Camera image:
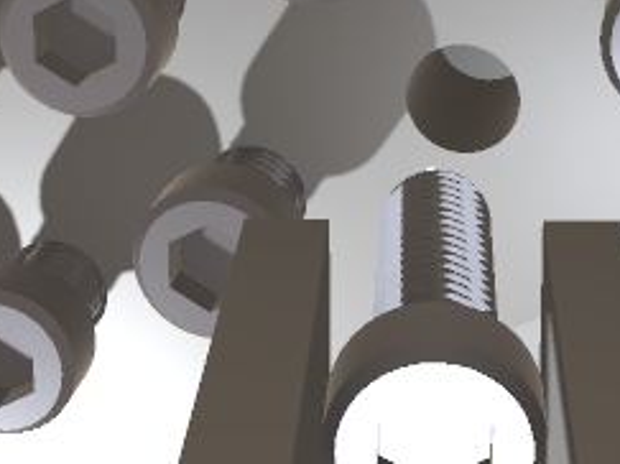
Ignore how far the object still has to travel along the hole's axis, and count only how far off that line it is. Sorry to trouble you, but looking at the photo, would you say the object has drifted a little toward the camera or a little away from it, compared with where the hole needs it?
away
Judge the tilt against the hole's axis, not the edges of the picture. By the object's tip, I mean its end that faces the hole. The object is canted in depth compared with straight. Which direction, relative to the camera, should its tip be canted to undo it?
Toward the camera
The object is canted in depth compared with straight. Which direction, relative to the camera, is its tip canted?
Away from the camera
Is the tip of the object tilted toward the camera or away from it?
away
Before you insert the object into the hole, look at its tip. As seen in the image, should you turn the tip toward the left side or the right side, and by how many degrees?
The right side, 8 degrees
